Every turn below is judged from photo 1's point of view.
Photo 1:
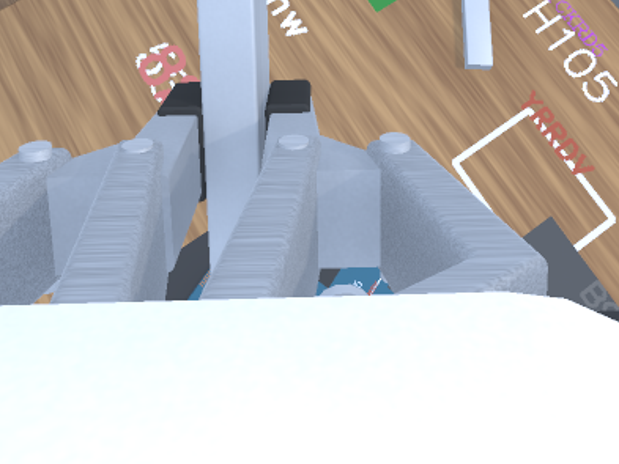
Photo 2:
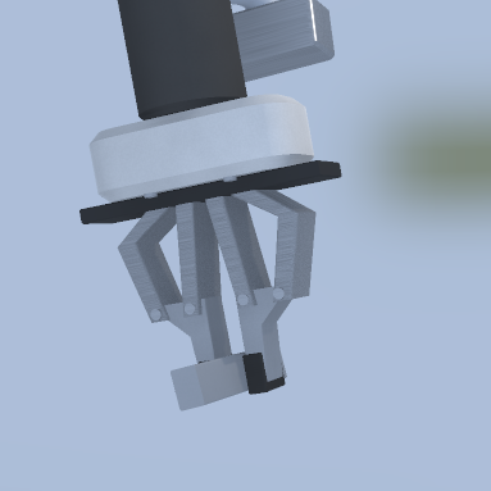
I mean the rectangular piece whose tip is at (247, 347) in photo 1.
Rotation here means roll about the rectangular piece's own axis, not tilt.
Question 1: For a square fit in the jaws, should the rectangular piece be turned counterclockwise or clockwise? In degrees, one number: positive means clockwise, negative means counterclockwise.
-5.2
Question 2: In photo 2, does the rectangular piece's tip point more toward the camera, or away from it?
toward
